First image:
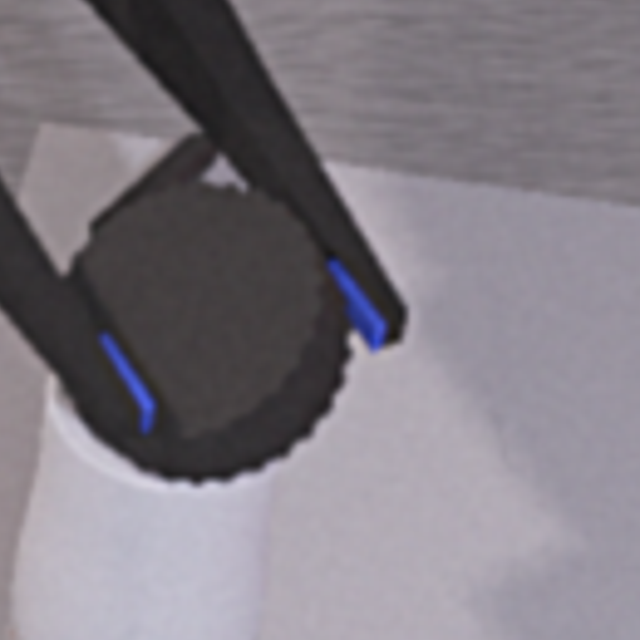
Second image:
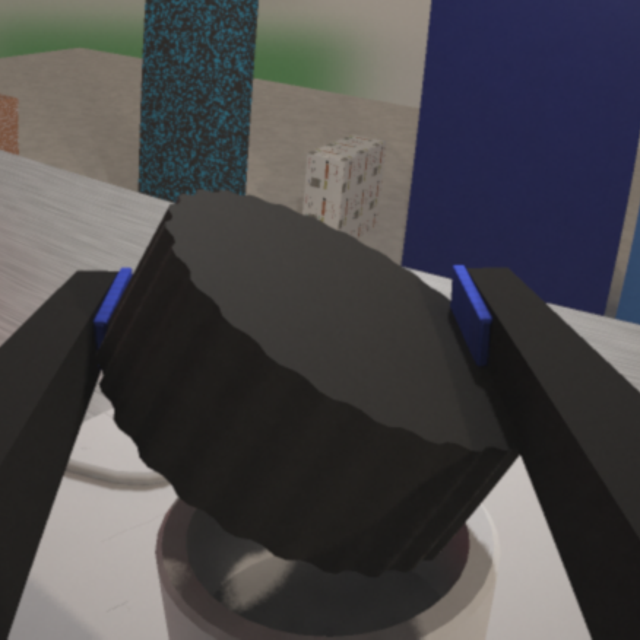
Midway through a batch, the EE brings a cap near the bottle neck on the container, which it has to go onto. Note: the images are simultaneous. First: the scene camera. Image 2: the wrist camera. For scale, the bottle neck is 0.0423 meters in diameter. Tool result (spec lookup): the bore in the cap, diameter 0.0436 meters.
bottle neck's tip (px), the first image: (169, 393)
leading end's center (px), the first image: (218, 356)
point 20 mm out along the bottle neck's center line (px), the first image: (180, 315)
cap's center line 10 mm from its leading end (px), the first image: (198, 330)
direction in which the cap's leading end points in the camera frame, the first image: [0.35, 0.48, 0.80]
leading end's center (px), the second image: (284, 423)
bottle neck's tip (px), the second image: (327, 534)
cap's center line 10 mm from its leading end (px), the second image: (325, 361)
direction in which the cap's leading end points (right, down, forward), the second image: [-0.49, 0.86, 0.16]
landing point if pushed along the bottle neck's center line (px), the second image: (286, 506)
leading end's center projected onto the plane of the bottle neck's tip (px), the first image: (209, 407)
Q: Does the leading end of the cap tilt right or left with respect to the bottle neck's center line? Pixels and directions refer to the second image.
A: left
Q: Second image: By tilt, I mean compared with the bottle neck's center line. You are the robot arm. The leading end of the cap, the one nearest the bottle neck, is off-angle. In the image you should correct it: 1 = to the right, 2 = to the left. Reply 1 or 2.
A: 1
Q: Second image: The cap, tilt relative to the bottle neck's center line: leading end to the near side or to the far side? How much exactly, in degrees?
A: 1 degree to the near side
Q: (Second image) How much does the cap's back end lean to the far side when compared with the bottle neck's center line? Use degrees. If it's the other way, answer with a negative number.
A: +1
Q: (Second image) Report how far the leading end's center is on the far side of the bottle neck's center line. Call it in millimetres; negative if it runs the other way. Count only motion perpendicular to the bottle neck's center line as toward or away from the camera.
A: +5.6
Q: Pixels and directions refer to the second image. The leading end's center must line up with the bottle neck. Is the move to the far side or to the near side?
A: near side
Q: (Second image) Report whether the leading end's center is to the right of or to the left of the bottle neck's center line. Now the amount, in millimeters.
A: 5.1 mm left
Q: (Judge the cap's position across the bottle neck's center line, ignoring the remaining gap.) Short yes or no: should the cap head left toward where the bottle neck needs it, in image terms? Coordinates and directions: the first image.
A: Yes
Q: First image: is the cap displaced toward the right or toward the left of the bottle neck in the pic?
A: toward the right
